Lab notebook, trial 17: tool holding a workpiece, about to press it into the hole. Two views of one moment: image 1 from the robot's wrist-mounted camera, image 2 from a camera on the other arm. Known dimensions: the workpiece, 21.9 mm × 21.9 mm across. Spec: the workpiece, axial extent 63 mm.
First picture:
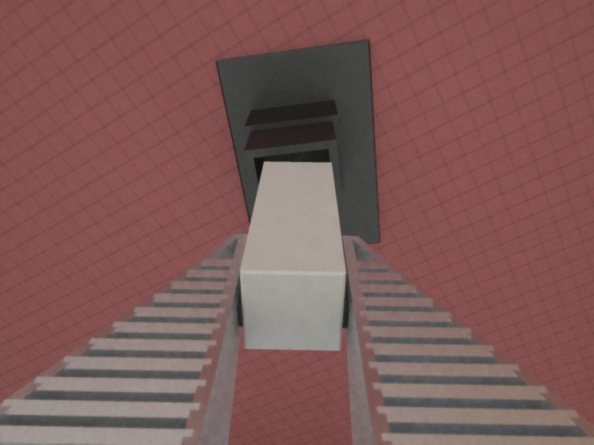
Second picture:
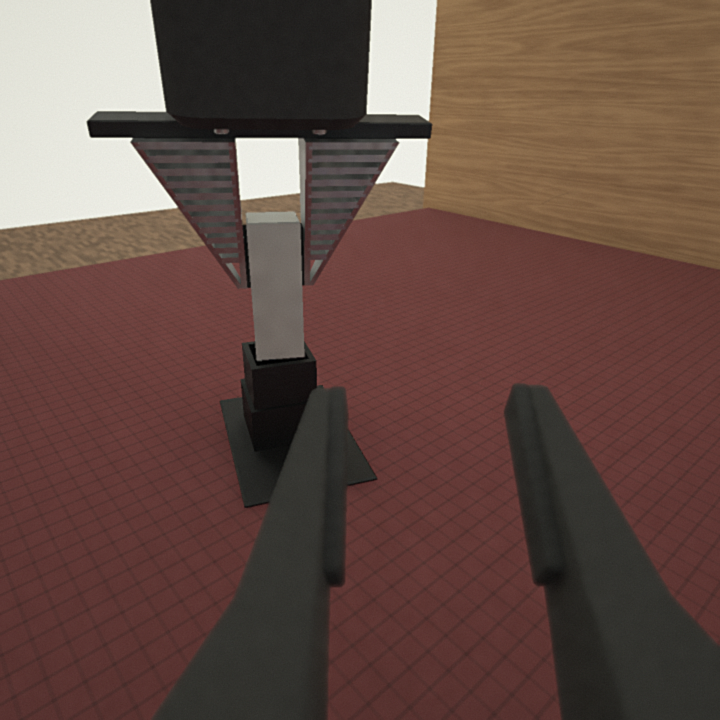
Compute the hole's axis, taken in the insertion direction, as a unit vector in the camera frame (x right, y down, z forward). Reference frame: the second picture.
[-0.02, 0.90, 0.45]
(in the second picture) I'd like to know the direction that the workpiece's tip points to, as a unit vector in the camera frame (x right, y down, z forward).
[-0.02, 0.90, 0.45]
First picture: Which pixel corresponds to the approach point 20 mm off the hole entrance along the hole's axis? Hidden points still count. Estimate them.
[294, 215]
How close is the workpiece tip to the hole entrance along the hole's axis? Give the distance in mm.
1.5 mm
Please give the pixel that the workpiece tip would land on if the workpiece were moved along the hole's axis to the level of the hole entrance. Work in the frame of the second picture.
[279, 352]
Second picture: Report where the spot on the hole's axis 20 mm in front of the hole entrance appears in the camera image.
[275, 312]
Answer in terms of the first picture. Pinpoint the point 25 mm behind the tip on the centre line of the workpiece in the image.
[296, 228]
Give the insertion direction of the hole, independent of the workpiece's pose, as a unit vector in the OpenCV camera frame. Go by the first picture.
[0.02, -0.48, 0.88]
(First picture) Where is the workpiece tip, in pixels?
[297, 192]
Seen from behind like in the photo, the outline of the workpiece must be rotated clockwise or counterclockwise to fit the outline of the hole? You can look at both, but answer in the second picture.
counterclockwise
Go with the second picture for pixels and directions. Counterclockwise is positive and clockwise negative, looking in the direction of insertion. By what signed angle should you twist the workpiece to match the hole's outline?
+8°
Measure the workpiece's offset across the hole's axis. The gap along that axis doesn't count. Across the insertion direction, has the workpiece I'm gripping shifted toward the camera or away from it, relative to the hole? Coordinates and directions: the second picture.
It has shifted toward the camera.
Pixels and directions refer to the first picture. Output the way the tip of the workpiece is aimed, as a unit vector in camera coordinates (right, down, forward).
[0.02, -0.48, 0.88]
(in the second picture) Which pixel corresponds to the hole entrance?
[277, 351]
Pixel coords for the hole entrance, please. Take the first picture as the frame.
[295, 187]
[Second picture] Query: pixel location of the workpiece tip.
[279, 349]
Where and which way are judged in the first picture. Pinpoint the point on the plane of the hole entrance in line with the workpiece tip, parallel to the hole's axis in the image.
[297, 190]
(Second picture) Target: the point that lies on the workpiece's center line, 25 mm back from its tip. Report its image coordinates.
[276, 300]
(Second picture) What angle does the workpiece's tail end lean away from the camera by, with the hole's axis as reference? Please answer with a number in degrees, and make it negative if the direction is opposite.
0
